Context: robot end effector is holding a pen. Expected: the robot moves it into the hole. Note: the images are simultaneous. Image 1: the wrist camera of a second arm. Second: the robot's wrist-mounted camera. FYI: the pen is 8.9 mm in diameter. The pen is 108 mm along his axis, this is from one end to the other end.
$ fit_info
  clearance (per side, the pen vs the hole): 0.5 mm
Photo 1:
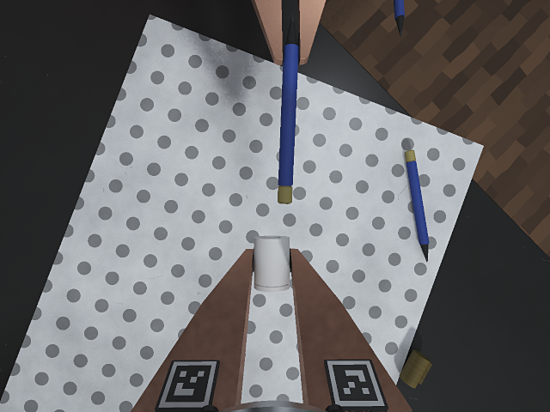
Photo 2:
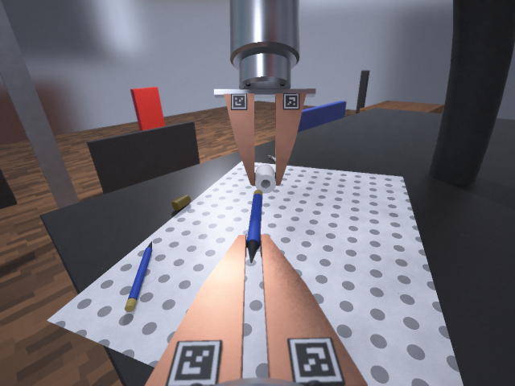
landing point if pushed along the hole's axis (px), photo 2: (258, 184)
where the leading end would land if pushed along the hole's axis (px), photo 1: (284, 237)
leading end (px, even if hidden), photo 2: (258, 193)
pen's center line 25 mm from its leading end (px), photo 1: (286, 161)
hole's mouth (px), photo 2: (265, 184)
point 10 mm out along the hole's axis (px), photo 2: (265, 188)
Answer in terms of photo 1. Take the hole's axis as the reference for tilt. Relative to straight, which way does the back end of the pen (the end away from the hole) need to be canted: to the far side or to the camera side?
Far side
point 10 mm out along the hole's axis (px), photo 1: (271, 220)
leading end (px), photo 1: (284, 203)
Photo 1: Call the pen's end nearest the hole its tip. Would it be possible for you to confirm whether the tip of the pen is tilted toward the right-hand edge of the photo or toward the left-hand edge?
It is tilted toward the left-hand edge.
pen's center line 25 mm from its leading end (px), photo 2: (257, 204)
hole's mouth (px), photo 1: (271, 237)
